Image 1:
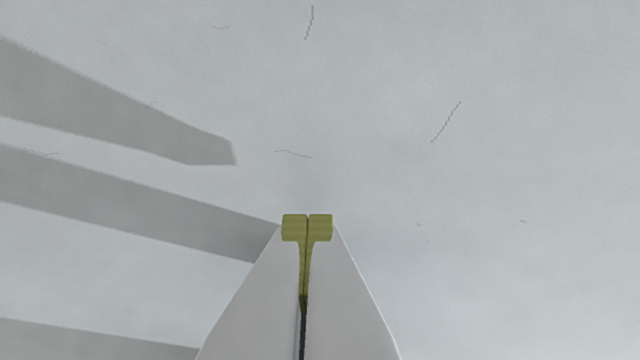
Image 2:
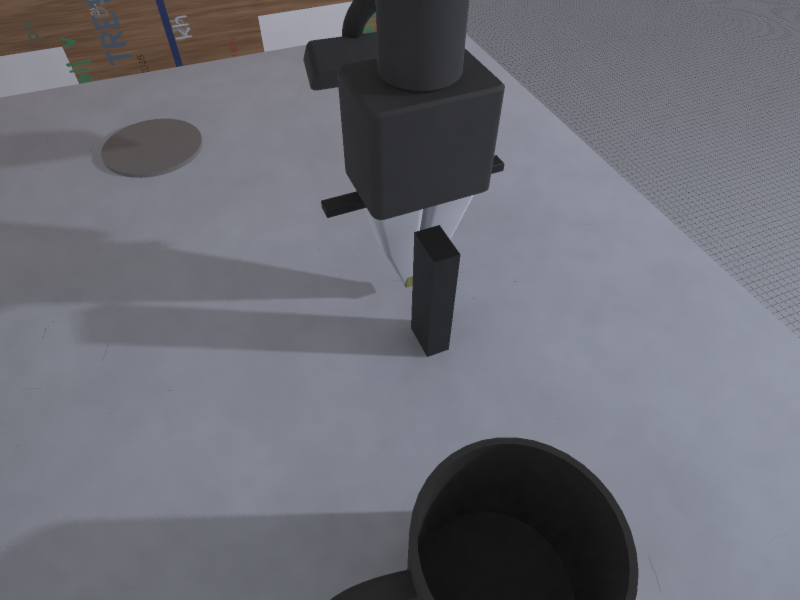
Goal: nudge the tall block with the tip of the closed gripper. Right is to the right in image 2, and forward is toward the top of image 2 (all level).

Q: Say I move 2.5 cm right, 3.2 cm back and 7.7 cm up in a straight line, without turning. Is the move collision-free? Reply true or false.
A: false
